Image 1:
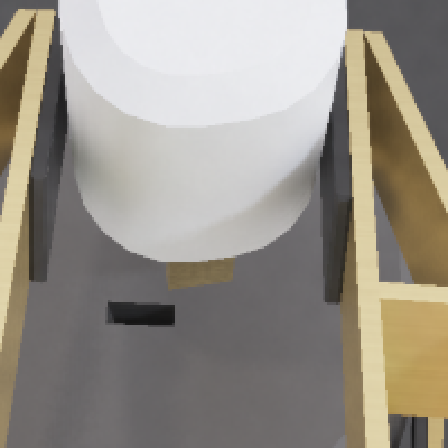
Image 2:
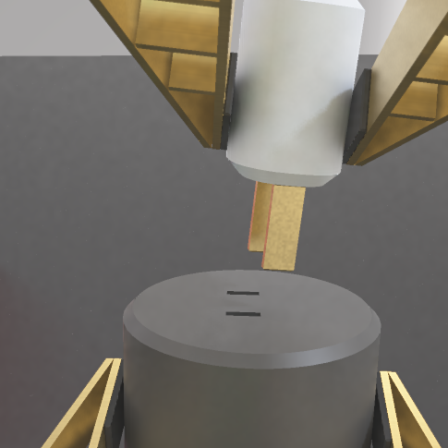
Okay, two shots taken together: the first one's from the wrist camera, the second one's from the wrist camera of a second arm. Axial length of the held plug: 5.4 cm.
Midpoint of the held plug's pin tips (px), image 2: (269, 260)

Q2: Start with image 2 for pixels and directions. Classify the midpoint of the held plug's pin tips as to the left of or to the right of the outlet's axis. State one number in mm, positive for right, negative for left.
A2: 5.2

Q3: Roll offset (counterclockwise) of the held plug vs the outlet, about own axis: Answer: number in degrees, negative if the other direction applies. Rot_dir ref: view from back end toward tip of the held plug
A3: 12

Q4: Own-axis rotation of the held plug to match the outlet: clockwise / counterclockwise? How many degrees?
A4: 12 degrees clockwise
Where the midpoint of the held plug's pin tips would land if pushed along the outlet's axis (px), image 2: (267, 302)
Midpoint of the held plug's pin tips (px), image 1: (188, 216)
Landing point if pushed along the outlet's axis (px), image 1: (194, 246)

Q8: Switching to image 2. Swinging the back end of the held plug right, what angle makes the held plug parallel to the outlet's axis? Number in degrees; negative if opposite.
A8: -5

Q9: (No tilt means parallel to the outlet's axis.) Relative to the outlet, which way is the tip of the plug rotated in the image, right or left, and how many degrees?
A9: Left, 5 degrees
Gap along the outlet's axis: 9.1 mm
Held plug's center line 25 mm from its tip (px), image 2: (285, 140)

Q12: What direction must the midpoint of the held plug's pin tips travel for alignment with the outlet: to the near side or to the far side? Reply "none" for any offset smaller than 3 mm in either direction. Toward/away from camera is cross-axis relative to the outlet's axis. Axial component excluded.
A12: none

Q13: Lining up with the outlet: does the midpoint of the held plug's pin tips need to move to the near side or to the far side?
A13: Near side
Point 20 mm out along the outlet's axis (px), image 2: (246, 209)

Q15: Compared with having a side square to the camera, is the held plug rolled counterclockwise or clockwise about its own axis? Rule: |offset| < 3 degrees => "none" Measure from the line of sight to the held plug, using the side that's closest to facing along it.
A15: Counterclockwise
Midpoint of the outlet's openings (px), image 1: (144, 252)

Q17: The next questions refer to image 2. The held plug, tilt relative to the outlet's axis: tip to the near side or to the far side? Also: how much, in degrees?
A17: 1 degree to the near side
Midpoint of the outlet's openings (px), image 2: (243, 303)
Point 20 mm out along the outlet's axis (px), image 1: (125, 184)
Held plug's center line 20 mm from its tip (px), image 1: (192, 139)

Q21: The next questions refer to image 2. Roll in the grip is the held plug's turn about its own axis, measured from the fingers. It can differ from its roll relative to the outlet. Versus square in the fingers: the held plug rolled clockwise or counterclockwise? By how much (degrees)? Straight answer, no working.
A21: 12 degrees counterclockwise

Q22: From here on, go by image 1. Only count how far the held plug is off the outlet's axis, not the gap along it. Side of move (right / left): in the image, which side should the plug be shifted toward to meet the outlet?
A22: Left

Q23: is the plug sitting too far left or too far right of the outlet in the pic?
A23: too far right
